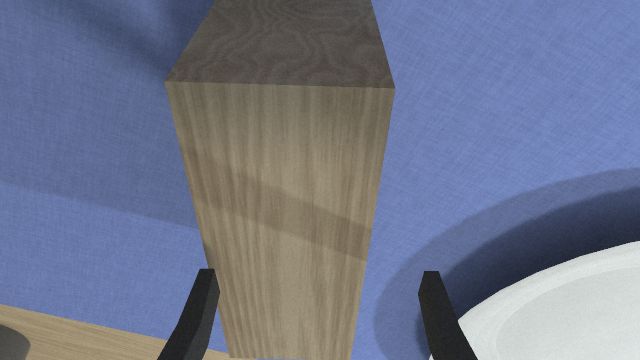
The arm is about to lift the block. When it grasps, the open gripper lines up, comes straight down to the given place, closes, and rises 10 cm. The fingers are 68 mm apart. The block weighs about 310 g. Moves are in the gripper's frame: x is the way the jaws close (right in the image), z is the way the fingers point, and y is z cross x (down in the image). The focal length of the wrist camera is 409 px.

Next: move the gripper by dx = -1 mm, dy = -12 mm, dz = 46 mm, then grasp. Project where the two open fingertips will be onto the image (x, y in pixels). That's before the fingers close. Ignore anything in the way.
[234, 166] and [404, 168]

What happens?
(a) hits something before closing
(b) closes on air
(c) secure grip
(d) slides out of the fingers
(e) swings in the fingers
a

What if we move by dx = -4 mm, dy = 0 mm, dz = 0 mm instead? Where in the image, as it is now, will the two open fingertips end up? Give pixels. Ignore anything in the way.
[206, 280] and [409, 282]

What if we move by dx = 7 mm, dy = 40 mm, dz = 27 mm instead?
[258, 284] and [410, 286]

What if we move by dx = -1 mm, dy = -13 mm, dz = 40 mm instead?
[229, 175] and [404, 176]
